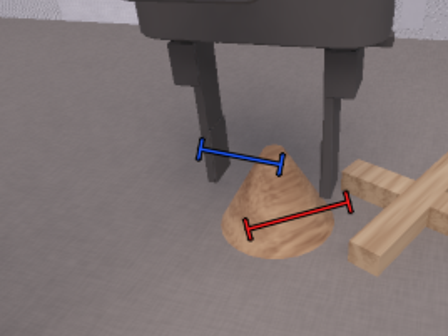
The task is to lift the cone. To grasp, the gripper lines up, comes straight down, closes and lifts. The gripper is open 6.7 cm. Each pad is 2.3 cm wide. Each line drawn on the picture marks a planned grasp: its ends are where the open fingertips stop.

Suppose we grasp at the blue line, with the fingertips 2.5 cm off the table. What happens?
A finger hits the cone on the way in.
